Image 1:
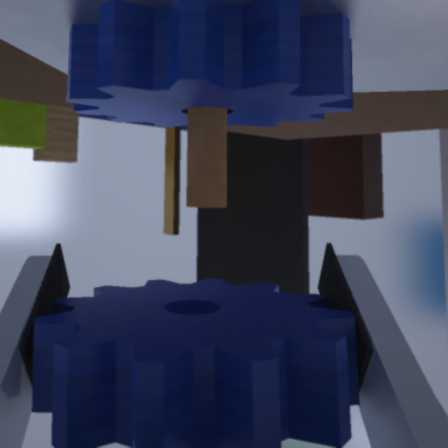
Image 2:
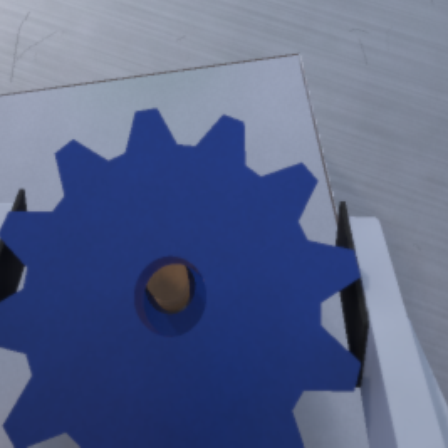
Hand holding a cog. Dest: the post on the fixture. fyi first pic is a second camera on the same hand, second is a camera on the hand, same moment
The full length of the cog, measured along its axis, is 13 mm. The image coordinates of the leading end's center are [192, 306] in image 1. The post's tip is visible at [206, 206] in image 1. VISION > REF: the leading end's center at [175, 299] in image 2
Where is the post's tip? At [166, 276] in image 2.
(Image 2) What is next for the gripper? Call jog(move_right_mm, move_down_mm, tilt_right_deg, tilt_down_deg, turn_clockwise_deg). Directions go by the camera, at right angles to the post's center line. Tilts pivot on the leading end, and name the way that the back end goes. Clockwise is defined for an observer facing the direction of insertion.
jog(-2.3, -5.0, 2, -2, 0)
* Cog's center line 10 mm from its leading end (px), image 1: [193, 364]
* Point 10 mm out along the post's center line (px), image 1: [205, 258]
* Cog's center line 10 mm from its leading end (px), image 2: [171, 296]
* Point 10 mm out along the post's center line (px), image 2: [163, 270]
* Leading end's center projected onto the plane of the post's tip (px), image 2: [178, 307]
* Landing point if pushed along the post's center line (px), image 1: [193, 207]
